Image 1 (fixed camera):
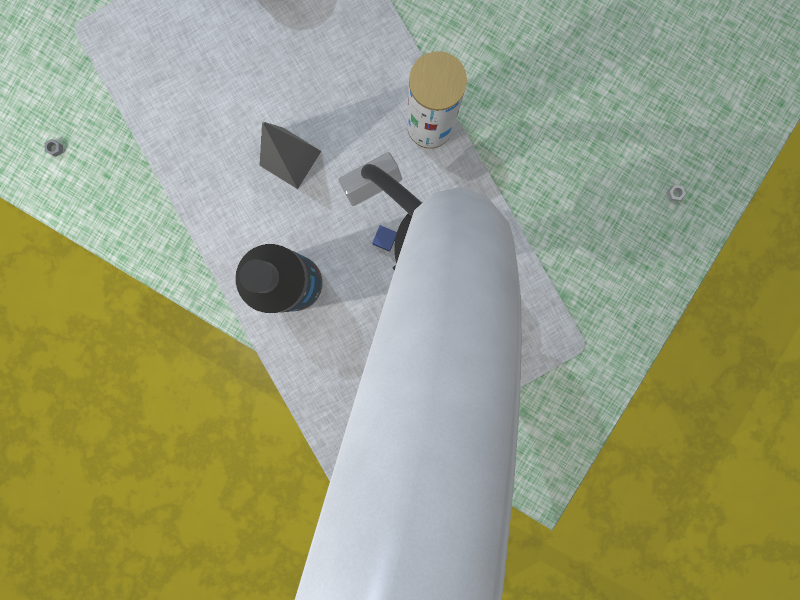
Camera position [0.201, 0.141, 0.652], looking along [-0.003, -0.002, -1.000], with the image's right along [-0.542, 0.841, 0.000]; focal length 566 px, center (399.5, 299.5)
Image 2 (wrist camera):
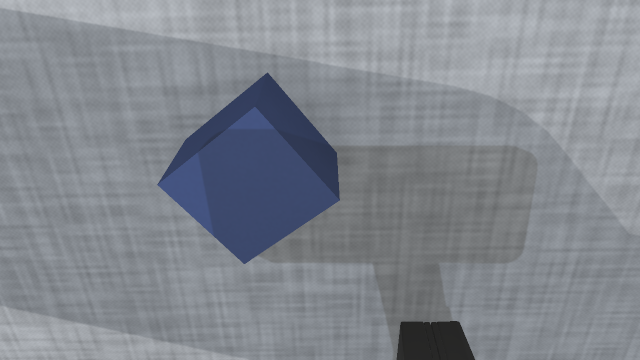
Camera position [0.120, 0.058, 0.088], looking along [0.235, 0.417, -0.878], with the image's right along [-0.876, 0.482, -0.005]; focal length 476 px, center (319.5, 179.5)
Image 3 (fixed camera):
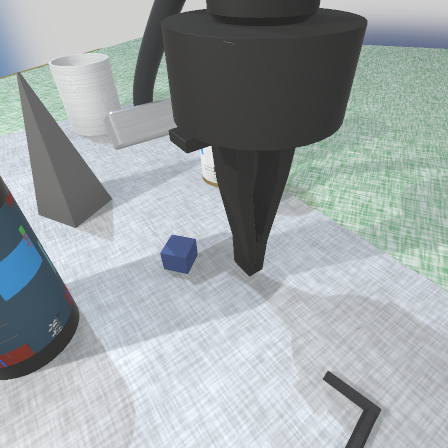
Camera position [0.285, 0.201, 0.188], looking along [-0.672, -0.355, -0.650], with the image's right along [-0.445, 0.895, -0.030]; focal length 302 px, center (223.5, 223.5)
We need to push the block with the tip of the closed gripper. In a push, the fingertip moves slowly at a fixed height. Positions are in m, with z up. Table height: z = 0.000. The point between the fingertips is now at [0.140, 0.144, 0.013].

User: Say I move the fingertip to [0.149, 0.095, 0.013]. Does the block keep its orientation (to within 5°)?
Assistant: Yes

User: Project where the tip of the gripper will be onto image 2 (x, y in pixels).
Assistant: [280, 205]

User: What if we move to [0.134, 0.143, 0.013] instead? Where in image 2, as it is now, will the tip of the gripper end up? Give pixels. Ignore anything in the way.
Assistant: [448, 339]
